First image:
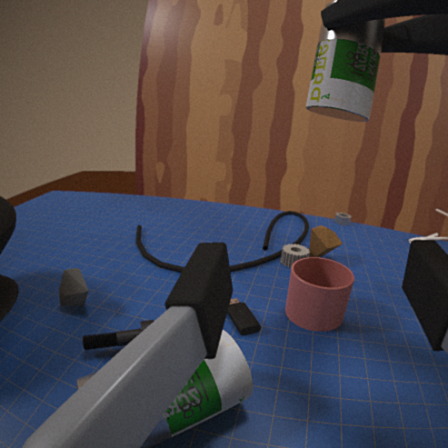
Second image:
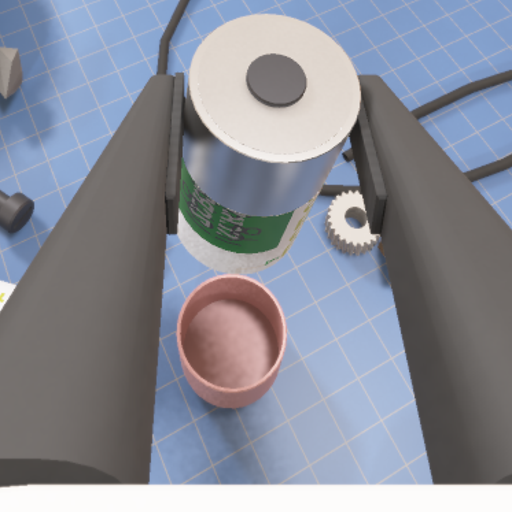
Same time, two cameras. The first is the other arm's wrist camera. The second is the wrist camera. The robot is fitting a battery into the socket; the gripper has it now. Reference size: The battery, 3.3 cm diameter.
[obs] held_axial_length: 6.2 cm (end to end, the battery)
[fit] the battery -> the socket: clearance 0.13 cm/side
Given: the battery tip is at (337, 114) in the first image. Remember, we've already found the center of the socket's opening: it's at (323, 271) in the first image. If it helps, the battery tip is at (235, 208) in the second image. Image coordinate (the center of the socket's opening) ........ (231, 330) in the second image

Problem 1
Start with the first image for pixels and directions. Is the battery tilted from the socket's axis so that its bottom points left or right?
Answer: Left
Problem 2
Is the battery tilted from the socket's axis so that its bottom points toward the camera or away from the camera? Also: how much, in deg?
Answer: Toward, 5.9°
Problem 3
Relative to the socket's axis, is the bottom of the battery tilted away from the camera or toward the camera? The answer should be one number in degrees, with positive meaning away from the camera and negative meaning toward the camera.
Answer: -5.9
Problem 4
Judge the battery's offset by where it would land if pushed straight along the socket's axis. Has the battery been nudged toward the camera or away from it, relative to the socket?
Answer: Away from it
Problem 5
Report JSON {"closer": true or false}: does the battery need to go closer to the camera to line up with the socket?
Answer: {"closer": true}
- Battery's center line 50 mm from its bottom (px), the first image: (352, 30)
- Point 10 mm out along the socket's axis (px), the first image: (326, 256)
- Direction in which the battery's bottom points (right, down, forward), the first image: [-0.17, 0.91, 0.39]
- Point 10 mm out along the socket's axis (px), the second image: (232, 322)
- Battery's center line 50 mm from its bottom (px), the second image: (266, 110)
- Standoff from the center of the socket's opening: 88.9 mm
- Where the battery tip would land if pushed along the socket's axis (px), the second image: (231, 306)
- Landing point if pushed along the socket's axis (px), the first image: (312, 267)
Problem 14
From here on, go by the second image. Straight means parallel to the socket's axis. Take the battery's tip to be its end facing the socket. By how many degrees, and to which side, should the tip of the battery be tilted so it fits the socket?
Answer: 6.1° to the right
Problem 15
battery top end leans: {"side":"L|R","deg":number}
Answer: {"side":"R","deg":6.1}
